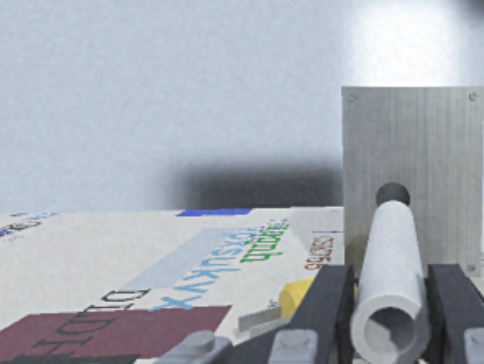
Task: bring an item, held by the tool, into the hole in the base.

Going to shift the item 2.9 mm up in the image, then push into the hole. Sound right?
Yes. It's already straight, so go ahead.
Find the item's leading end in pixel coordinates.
(393, 220)
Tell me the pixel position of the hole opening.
(392, 199)
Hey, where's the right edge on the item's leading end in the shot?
(413, 220)
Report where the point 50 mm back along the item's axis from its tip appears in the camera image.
(392, 255)
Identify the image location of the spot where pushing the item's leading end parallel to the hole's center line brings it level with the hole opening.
(392, 204)
